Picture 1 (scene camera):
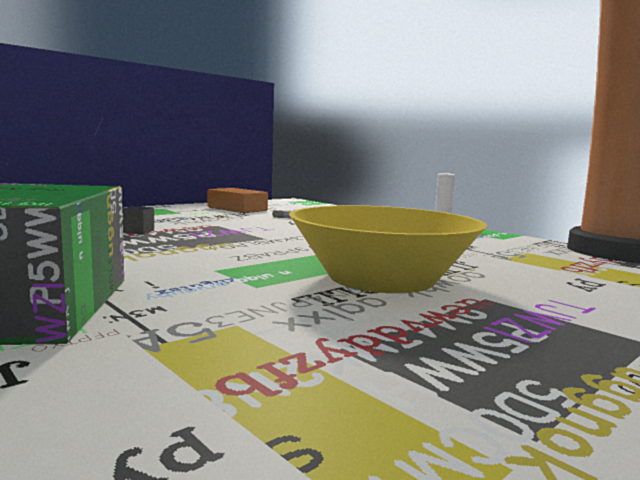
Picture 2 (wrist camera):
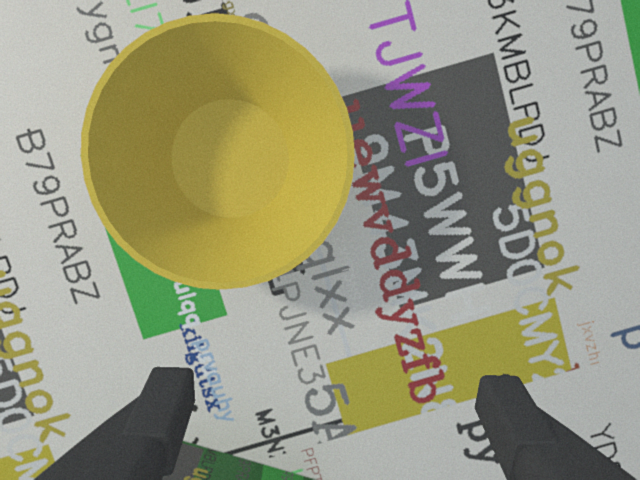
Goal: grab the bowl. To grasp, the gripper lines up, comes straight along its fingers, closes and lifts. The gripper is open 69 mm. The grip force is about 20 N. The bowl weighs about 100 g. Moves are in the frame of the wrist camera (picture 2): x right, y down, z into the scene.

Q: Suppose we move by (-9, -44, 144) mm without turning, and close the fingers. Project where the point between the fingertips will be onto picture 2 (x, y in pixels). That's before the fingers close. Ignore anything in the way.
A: (311, 225)

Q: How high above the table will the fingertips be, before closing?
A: 24 mm

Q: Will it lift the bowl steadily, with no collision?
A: No.

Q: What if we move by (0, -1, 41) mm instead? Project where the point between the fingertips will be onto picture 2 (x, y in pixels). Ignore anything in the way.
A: (332, 349)

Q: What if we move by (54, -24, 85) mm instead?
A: (461, 271)
